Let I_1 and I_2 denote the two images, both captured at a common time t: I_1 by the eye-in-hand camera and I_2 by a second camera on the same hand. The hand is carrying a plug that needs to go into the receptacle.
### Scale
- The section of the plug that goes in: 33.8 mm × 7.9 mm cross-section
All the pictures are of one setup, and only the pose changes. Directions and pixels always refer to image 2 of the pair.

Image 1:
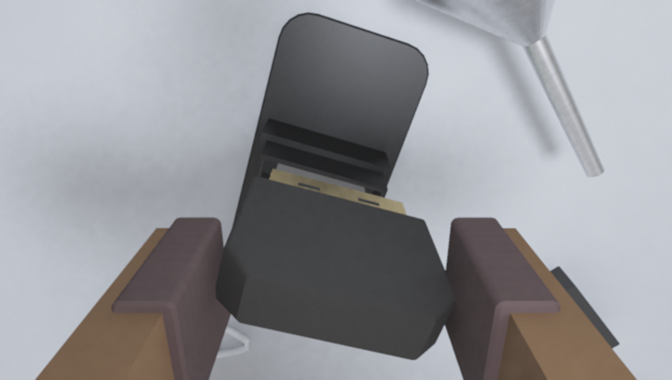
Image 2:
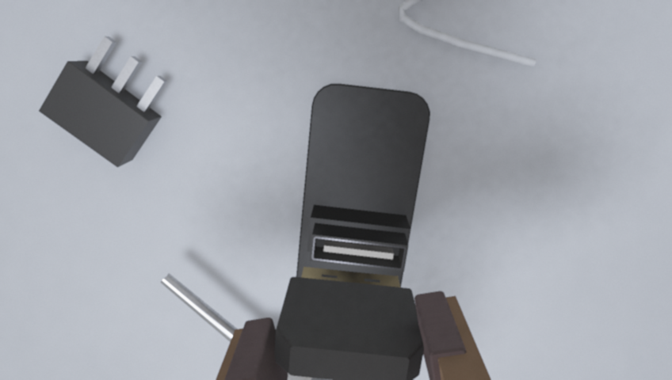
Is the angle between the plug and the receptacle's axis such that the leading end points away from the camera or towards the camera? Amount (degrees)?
0 degrees
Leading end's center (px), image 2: [349, 280]

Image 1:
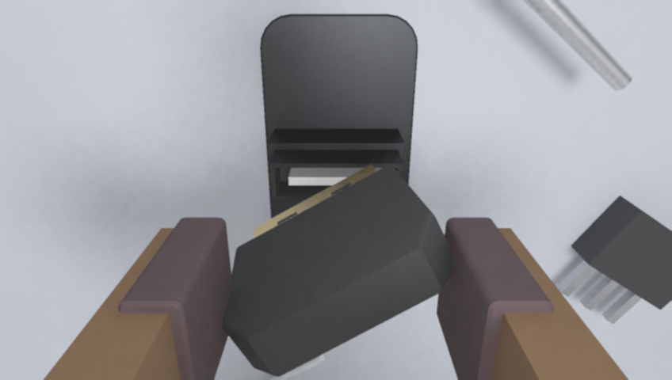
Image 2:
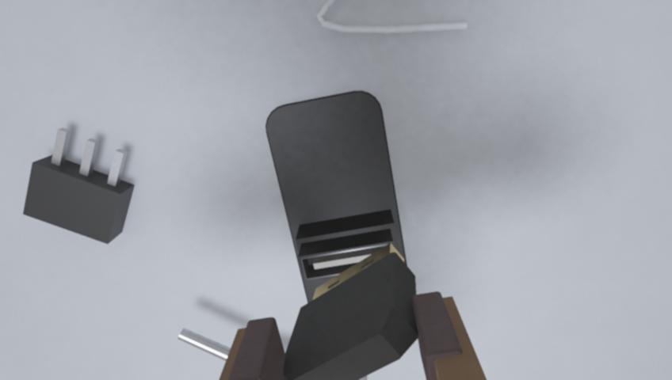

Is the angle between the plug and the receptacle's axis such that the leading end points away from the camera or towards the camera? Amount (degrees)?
Towards, 5 degrees
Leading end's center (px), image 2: [358, 273]

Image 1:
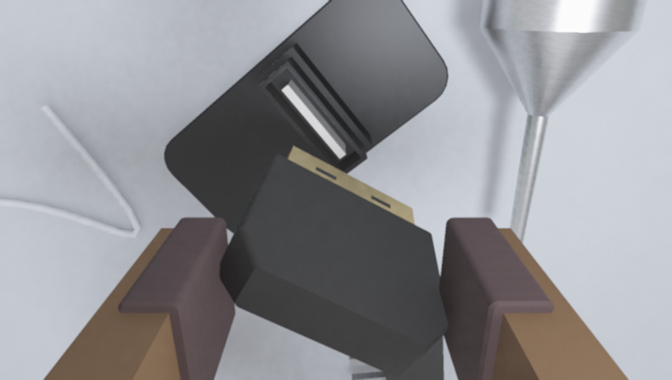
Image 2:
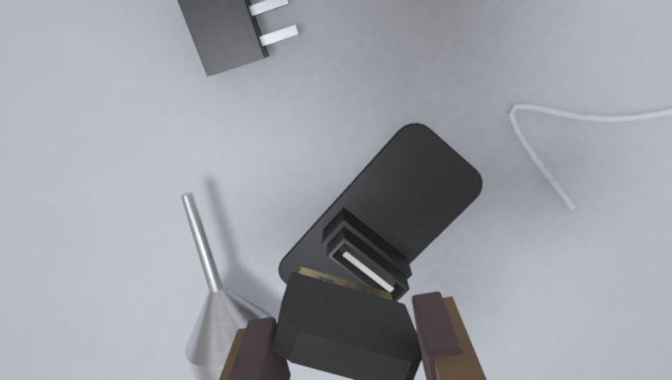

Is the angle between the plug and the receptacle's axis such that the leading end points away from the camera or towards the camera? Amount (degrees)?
Away, 7 degrees
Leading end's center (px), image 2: [342, 289]

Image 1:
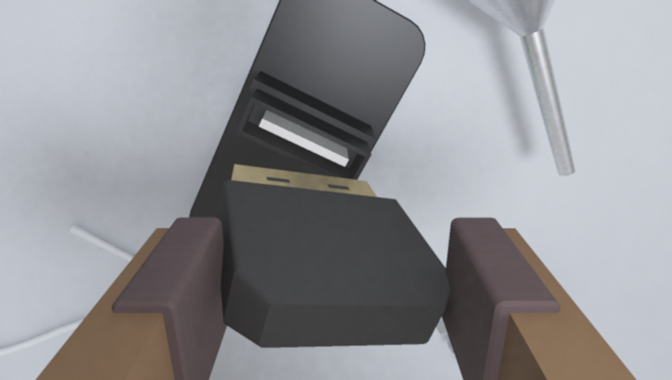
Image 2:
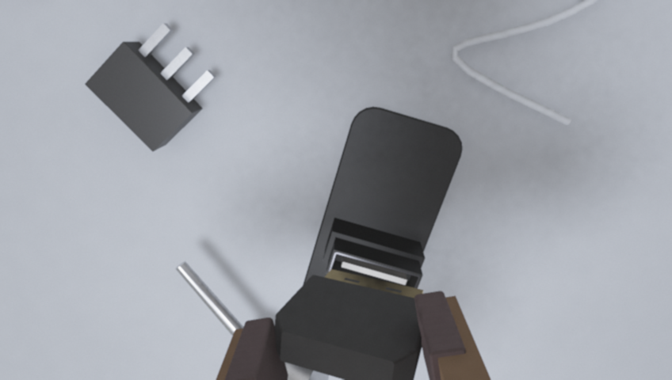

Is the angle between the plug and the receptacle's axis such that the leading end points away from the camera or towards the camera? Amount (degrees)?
Away, 6 degrees
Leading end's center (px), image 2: [374, 289]
